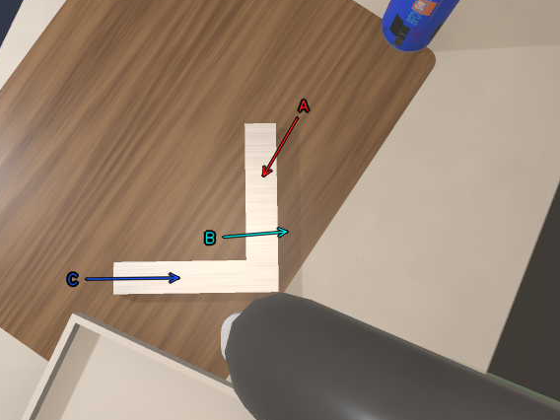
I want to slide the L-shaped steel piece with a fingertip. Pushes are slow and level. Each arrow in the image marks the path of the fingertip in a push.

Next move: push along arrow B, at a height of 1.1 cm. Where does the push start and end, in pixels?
From [223, 237] to [286, 231]

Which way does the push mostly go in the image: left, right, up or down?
right

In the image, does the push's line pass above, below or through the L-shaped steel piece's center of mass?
Through it

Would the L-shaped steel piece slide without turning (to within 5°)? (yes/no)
yes
